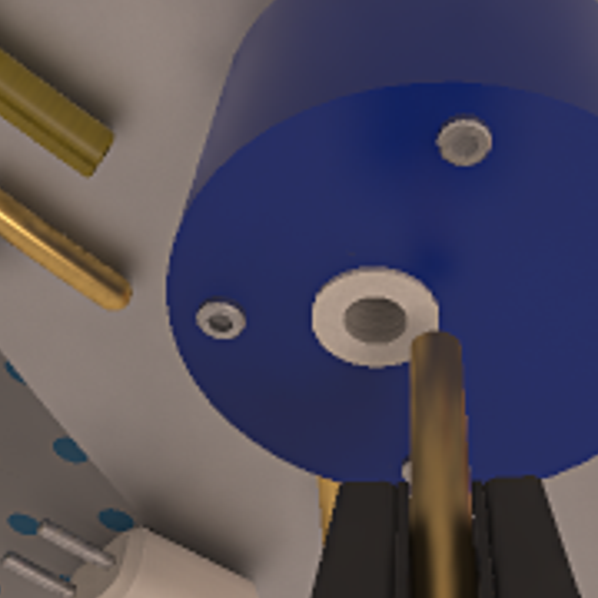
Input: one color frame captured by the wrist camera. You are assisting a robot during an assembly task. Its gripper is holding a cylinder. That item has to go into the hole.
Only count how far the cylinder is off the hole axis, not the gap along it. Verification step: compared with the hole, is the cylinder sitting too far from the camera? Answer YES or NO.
NO
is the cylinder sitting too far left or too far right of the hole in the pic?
too far right
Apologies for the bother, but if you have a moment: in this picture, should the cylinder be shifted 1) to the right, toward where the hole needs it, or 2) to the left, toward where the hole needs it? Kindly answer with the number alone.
2
